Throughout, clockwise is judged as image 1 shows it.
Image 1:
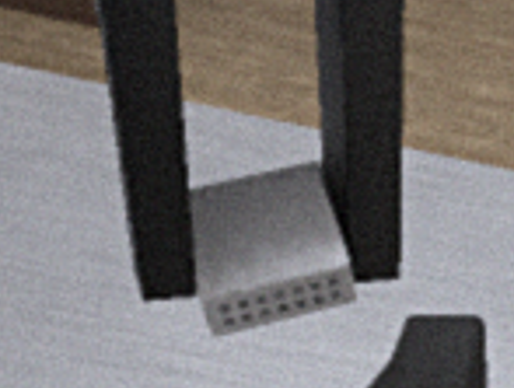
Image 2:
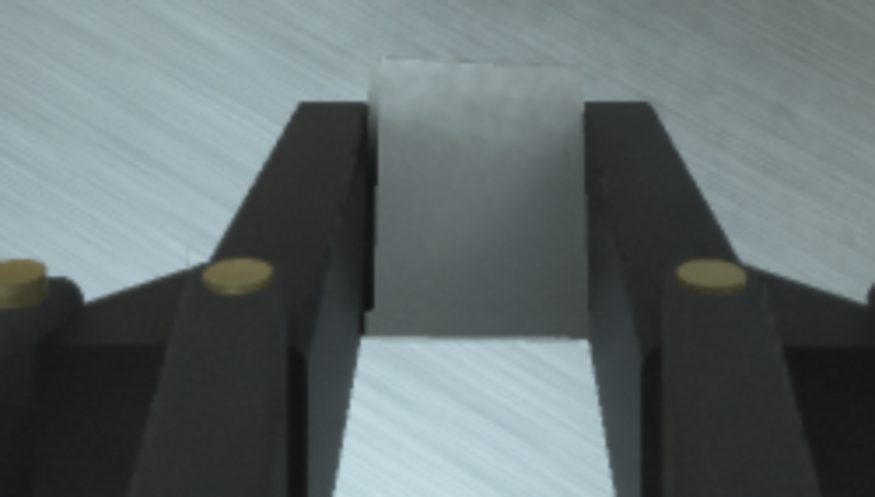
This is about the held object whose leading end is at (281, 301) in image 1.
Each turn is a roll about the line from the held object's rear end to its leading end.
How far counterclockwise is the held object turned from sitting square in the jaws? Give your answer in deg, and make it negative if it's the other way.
+12

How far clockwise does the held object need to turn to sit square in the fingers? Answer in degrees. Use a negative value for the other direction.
+12

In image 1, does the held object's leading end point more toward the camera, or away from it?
Toward
